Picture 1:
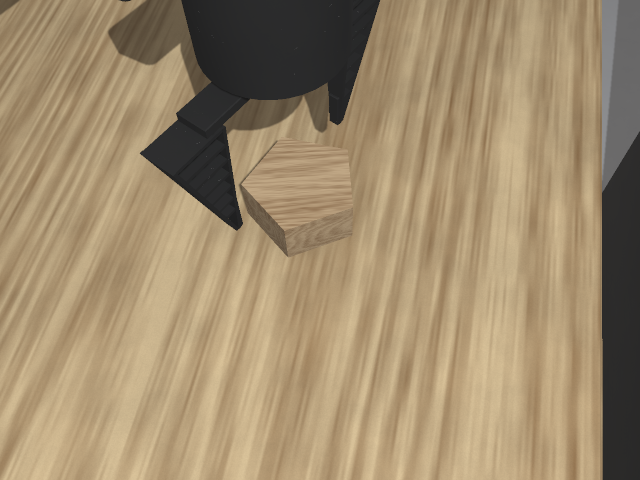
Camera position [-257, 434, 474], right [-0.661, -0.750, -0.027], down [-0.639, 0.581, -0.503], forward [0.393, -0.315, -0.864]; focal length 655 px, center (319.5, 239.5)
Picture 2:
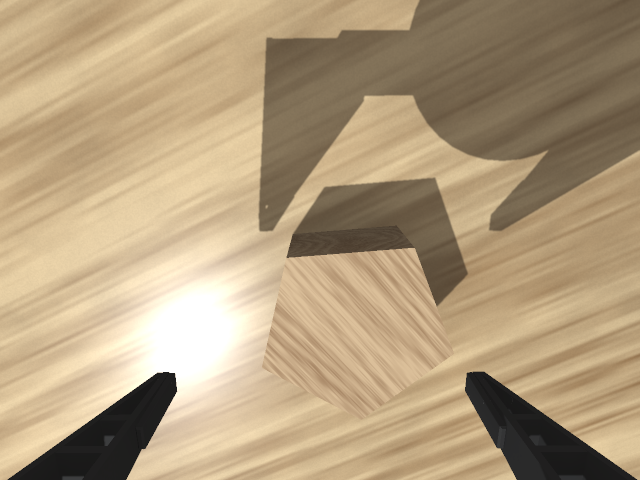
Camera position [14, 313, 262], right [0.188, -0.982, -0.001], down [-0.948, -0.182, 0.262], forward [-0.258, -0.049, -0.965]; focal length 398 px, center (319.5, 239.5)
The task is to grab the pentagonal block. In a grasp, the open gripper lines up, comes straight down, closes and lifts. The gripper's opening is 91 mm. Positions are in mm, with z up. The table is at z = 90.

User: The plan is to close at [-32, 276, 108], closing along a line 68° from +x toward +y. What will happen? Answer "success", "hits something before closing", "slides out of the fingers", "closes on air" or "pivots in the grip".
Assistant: slides out of the fingers
